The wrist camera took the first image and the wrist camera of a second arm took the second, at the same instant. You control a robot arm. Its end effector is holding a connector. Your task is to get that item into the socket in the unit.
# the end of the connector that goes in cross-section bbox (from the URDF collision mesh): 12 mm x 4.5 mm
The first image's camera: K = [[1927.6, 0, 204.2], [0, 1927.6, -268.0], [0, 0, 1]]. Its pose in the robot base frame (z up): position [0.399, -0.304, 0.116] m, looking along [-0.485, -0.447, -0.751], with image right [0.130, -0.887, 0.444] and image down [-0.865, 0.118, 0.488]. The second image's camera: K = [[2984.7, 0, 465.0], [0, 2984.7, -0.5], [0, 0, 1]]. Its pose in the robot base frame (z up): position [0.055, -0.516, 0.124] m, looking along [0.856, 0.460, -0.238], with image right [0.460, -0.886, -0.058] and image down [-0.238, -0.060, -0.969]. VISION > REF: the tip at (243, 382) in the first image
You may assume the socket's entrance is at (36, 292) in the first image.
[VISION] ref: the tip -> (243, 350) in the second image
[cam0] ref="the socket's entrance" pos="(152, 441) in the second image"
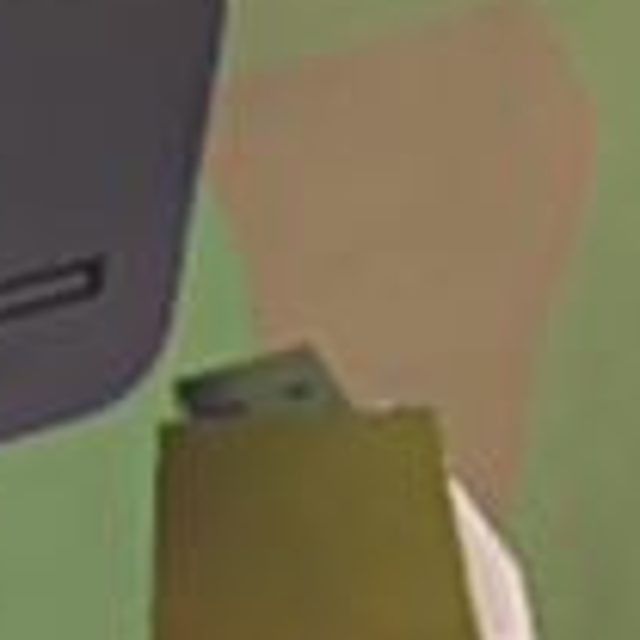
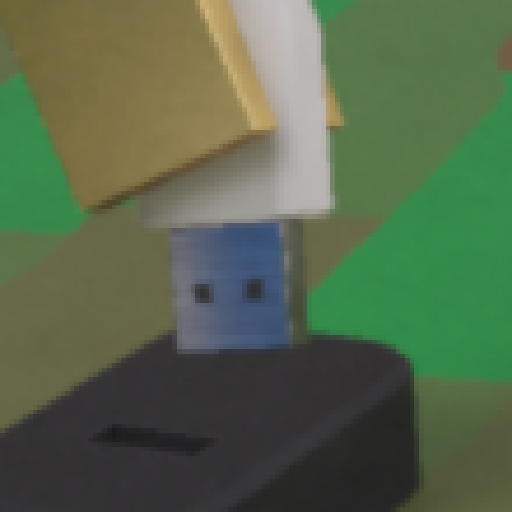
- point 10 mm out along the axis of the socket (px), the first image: (85, 383)
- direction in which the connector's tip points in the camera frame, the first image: [-0.33, -0.27, 0.91]
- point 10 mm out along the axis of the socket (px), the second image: (143, 345)
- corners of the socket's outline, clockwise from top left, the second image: (84, 442), (113, 423), (220, 439), (192, 459)
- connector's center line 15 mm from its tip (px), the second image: (232, 191)
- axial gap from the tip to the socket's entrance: 12.1 mm
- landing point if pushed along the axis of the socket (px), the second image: (253, 469)
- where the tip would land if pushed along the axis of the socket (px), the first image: (178, 277)
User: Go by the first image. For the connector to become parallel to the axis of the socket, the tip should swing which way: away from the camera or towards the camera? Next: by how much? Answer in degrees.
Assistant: towards, 17°
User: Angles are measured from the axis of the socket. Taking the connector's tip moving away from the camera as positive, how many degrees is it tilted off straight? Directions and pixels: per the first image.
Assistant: 17°
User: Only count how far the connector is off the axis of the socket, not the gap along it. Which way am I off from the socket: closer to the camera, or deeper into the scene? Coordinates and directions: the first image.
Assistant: Deeper into the scene.
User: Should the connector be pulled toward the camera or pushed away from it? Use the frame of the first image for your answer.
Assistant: pulled
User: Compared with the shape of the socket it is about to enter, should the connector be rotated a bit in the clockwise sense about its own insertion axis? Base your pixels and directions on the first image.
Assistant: Yes
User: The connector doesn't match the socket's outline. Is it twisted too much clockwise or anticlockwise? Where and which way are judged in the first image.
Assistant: anticlockwise
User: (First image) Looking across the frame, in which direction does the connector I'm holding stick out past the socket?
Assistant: To the right.
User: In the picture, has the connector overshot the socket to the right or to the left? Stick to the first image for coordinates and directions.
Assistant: It has overshot to the right.
